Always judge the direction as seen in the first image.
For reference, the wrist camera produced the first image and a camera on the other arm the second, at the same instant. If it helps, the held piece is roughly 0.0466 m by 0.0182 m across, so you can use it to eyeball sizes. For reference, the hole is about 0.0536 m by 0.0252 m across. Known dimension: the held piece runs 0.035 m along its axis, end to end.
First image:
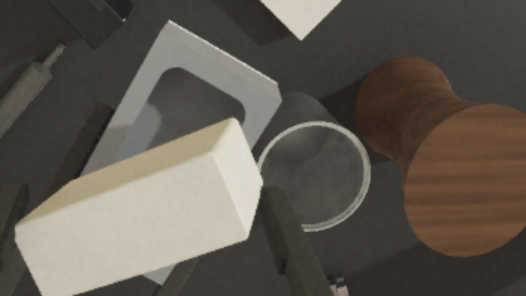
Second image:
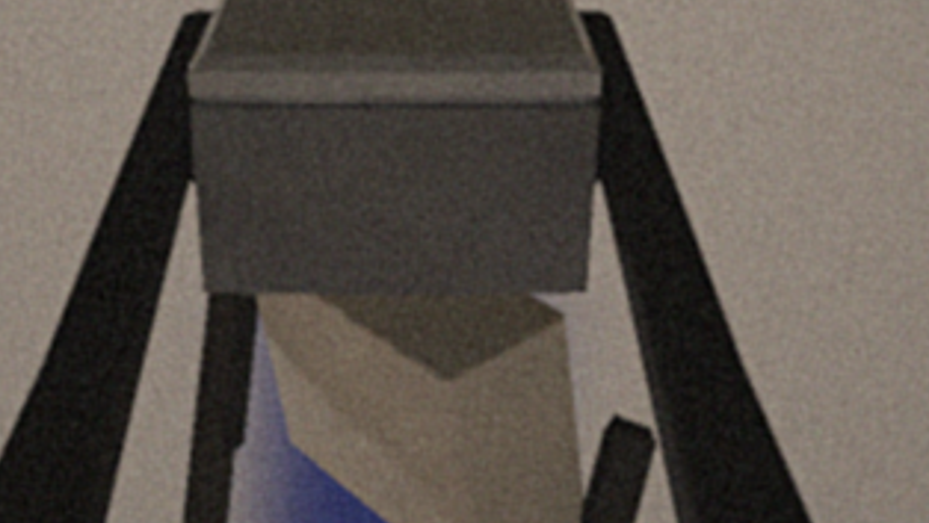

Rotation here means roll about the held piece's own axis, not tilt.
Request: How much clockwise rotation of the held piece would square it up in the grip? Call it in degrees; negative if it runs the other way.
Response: 25
